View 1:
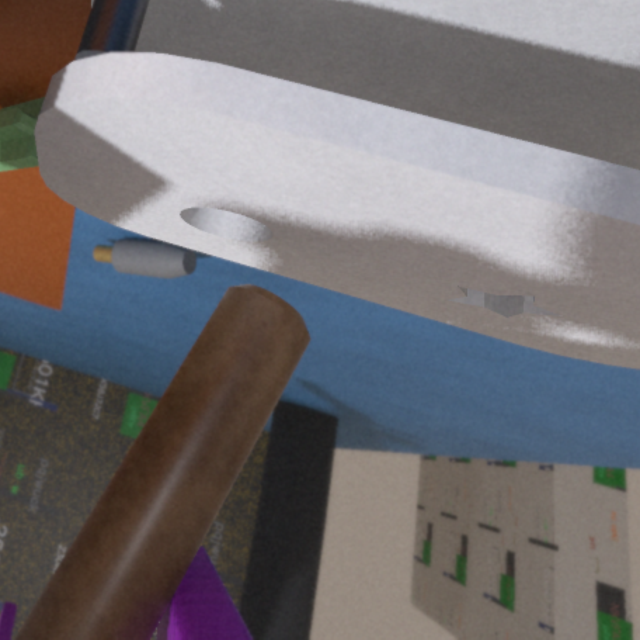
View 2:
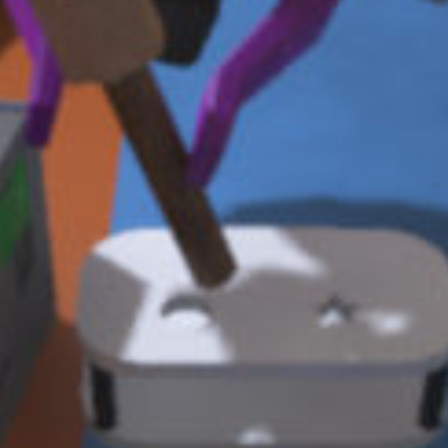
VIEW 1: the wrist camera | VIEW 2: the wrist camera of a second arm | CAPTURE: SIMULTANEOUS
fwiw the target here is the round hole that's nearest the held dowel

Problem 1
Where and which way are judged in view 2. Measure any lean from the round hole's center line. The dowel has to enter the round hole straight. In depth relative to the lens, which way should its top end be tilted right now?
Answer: Toward the lens
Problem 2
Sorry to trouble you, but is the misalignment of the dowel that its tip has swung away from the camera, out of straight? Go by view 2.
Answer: No
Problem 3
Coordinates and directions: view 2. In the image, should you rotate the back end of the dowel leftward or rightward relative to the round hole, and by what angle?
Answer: Rightward, 19.8°
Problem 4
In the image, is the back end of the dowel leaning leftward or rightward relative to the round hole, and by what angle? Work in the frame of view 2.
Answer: Leftward, 19.8°
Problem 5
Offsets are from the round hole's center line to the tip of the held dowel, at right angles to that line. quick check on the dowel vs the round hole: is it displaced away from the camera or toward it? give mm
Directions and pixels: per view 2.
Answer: away from the camera, 1.5 mm
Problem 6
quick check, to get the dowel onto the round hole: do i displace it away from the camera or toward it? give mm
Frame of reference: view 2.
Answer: toward the camera, 1.5 mm
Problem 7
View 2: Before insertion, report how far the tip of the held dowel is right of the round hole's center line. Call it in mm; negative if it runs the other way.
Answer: +6.3
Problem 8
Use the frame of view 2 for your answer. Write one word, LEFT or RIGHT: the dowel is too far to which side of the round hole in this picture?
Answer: RIGHT
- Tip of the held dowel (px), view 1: (272, 305)
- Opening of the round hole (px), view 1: (225, 225)
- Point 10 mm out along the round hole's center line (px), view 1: (208, 311)
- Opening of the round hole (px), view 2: (186, 311)
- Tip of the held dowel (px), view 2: (217, 277)
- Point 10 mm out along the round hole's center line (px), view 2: (185, 273)
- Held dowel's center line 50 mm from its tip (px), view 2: (122, 69)
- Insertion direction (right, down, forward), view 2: [0.01, 0.66, 0.75]
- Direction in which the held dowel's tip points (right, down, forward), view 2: [0.35, 0.66, 0.67]
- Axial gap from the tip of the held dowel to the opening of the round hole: 7.6 mm
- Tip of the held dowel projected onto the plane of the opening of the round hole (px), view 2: (217, 306)
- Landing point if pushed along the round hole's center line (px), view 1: (283, 237)
